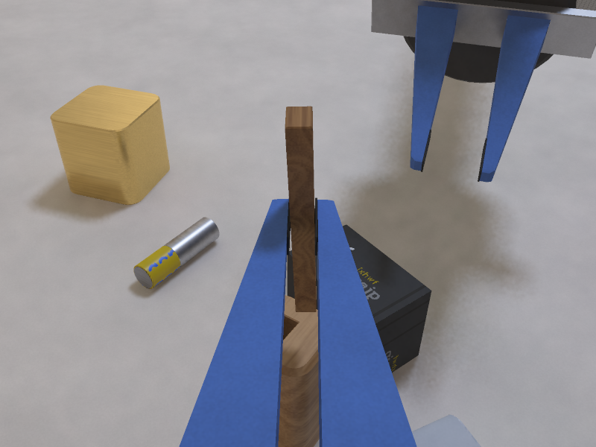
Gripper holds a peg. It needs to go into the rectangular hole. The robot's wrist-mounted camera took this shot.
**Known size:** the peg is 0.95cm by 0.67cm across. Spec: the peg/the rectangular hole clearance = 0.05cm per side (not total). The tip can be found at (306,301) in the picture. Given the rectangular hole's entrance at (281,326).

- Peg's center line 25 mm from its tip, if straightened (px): (307,242)
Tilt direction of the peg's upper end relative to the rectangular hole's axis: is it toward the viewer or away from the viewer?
Toward
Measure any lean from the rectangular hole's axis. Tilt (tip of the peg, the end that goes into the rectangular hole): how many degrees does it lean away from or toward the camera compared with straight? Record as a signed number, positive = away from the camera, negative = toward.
6°
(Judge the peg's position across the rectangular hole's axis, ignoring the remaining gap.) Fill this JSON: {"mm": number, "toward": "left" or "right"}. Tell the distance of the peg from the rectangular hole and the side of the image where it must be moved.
{"mm": 8.4, "toward": "left"}
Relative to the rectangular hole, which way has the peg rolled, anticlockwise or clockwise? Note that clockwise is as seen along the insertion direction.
Anticlockwise
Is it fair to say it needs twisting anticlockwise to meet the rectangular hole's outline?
No
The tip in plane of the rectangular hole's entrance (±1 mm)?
No
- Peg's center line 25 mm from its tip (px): (304,248)
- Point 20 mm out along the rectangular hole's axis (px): (281,286)
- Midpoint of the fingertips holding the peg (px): (302,206)
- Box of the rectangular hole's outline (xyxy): [264, 313, 298, 340]
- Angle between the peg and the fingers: 84 degrees
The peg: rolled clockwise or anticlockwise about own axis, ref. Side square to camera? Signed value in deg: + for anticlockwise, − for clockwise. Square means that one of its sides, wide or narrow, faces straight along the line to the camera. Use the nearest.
-2
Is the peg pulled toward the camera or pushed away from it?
pulled
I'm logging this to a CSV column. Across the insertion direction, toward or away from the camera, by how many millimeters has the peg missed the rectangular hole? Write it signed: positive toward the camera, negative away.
6.4
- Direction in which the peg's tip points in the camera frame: [0.03, 0.72, 0.69]
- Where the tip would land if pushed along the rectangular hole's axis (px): (305,340)
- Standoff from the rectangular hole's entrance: 19.4 mm
